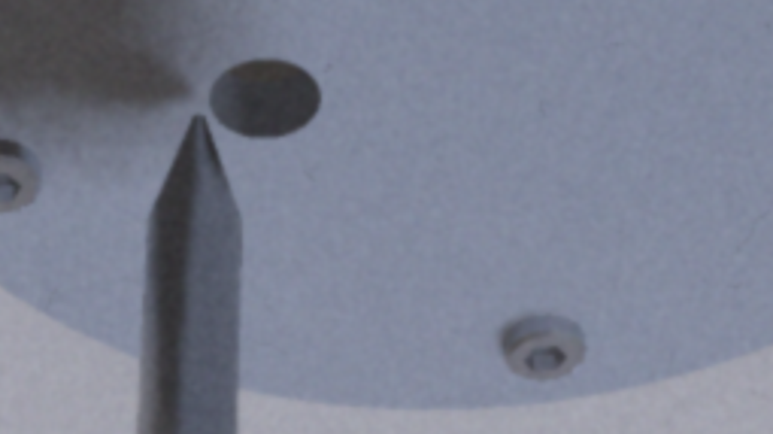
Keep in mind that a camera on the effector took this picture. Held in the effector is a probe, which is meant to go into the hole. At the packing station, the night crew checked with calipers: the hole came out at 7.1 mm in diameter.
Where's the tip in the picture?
(198, 118)
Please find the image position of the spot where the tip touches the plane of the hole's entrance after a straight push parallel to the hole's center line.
(199, 94)
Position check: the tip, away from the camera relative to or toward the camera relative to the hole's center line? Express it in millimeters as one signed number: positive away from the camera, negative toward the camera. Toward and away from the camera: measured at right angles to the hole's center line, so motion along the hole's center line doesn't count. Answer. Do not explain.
-0.5
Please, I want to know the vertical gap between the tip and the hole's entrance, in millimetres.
2.1 mm
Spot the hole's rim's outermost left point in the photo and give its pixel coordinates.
(209, 99)
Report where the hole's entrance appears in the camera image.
(264, 99)
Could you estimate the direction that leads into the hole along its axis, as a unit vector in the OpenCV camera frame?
[0.06, -0.85, 0.52]
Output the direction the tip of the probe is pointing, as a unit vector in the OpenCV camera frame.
[0.07, -0.85, 0.52]
